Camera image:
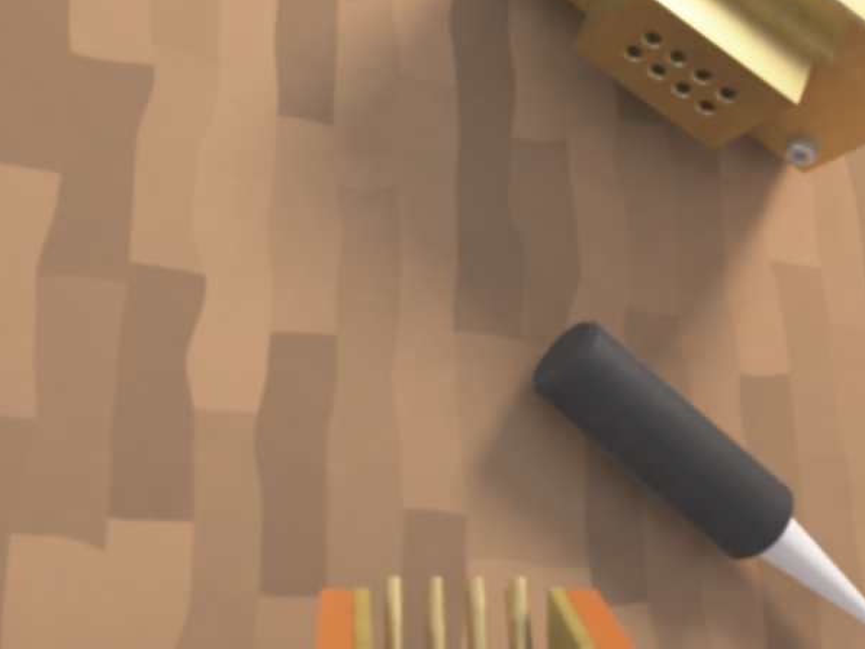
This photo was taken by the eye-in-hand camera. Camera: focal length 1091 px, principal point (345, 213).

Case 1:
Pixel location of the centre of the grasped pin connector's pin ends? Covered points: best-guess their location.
(453, 584)
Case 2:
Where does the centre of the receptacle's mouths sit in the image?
(679, 74)
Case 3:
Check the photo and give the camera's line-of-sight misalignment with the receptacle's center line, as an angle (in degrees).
49.7°
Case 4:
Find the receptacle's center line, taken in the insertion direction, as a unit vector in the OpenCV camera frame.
[0.46, -0.77, 0.44]
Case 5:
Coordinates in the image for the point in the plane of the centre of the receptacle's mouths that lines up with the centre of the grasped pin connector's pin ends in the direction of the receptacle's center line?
(683, 71)
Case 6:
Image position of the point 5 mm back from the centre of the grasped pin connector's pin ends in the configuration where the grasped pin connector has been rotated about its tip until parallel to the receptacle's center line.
(436, 622)
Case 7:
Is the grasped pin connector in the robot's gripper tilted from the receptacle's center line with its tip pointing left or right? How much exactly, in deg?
Left, 27.1°
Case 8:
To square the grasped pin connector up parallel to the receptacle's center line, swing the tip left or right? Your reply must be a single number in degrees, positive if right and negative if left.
27.1
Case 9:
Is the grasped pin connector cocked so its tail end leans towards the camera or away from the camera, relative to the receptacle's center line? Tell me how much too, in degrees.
Towards, 4.1°
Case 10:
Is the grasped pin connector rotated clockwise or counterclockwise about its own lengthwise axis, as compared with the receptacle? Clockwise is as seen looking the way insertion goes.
Counterclockwise
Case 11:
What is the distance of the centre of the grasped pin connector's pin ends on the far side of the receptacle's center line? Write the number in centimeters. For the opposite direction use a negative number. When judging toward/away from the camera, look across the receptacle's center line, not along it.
-0.09
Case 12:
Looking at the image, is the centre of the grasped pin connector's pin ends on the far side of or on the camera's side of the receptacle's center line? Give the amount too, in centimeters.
Camera's side, 0.09 cm
